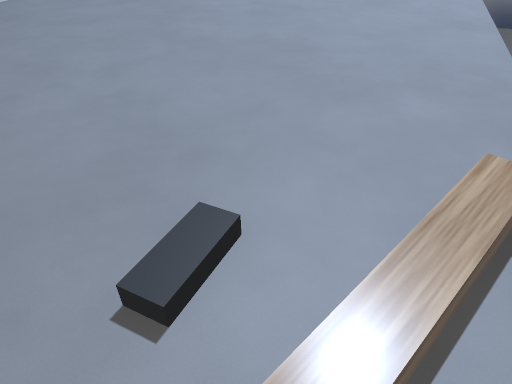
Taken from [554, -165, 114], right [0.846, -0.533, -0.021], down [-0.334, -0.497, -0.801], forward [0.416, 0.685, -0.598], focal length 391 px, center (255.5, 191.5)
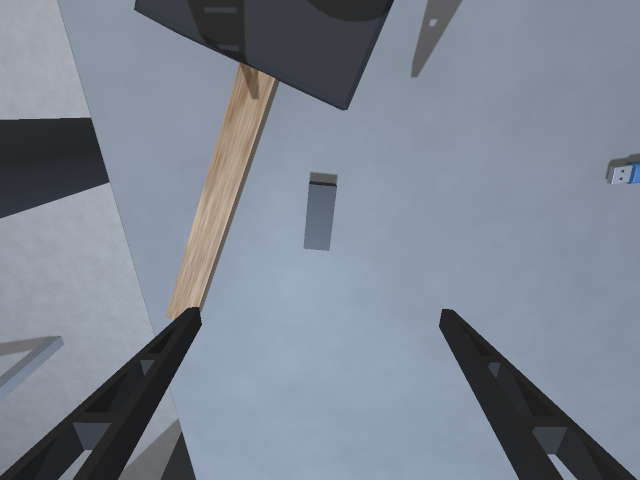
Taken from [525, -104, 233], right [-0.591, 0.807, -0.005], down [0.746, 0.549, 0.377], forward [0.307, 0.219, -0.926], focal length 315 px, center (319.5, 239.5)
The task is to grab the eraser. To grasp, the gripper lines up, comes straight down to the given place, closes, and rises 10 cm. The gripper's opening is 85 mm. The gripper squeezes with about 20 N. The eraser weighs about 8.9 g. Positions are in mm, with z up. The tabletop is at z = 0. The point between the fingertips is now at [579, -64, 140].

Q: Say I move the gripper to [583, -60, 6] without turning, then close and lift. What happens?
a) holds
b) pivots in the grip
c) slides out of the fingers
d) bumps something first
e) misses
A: a

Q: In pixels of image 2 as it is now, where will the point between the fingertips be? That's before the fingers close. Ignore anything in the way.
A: [322, 215]

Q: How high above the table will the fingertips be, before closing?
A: 6 mm

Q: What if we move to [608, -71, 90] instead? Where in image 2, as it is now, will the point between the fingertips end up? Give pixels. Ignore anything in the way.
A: [278, 291]

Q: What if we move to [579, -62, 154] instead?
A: [326, 348]

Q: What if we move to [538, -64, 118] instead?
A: [385, 208]

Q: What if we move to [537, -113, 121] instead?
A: [278, 128]

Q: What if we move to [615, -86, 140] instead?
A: [216, 352]

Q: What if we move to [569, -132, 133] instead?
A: [169, 176]

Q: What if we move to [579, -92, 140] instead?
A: [255, 277]

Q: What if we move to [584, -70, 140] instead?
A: [299, 318]
